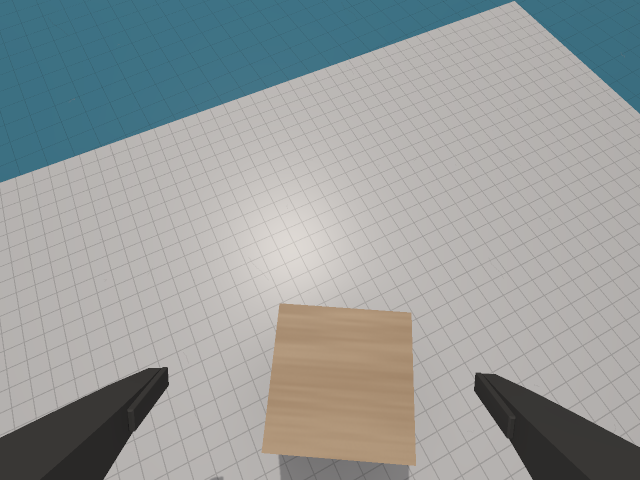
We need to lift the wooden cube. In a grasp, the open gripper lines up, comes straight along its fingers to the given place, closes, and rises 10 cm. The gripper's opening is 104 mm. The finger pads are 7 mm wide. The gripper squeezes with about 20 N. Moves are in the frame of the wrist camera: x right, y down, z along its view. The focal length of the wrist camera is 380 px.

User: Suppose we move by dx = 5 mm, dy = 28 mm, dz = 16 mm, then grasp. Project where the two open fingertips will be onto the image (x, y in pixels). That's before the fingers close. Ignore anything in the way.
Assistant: [199, 433] and [471, 438]

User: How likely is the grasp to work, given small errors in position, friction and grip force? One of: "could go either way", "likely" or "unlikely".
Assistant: likely

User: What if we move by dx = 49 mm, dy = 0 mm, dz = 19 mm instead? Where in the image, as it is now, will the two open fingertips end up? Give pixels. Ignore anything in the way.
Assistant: [312, 358] and [579, 363]
